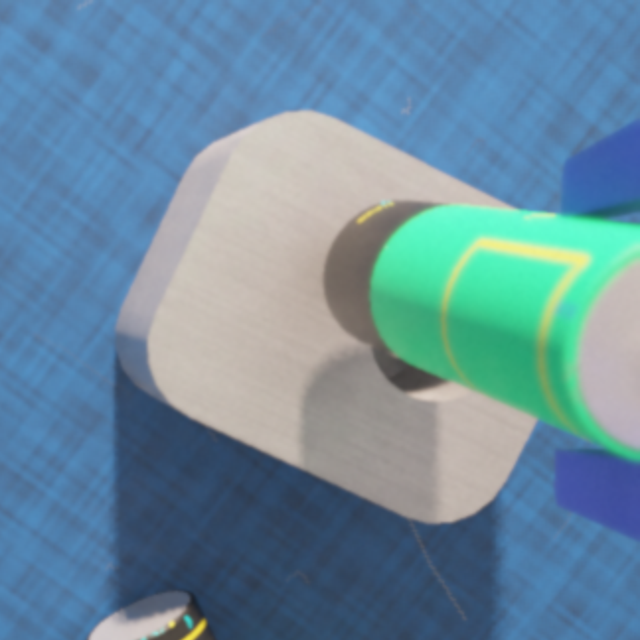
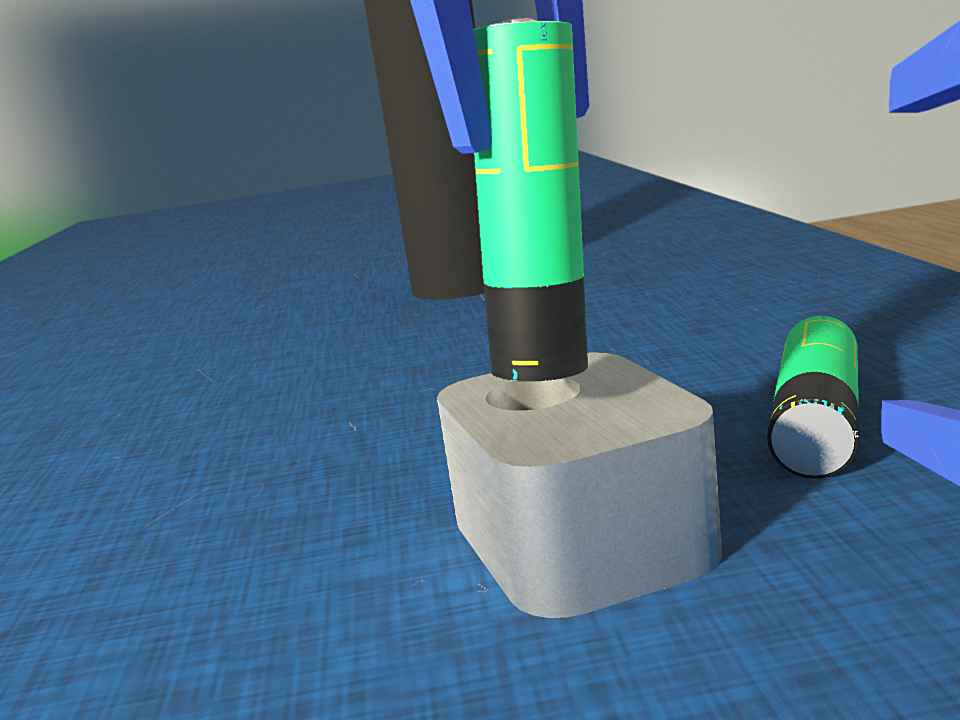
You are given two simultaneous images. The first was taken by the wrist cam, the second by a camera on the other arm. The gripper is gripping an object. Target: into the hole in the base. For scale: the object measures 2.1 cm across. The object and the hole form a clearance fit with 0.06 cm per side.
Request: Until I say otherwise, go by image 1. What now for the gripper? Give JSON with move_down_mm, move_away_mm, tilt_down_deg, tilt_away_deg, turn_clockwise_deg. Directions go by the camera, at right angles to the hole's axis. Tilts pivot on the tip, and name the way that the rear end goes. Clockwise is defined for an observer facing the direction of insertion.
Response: {"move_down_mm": 7.3, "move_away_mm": 11.6, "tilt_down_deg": -5, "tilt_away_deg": -1, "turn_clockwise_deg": 0}

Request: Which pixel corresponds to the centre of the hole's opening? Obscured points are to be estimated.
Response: (440, 328)

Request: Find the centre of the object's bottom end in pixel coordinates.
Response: (394, 274)

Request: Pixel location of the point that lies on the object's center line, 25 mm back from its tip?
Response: (468, 294)

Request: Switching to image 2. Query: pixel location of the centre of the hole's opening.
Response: (532, 392)

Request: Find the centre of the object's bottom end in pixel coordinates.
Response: (539, 369)

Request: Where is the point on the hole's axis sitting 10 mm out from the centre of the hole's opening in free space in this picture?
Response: (527, 351)

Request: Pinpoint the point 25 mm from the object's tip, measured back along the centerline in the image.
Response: (532, 254)

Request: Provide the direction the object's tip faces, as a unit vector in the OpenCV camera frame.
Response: [0.07, 0.97, 0.23]

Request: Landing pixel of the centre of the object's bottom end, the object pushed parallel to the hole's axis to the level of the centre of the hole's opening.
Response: (544, 412)

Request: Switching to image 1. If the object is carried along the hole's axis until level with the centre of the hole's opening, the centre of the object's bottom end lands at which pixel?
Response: (370, 274)

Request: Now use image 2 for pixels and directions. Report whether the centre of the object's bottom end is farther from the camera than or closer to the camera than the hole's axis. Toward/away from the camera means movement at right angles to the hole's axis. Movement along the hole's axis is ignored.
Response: closer

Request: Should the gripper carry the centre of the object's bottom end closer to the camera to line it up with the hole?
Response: no
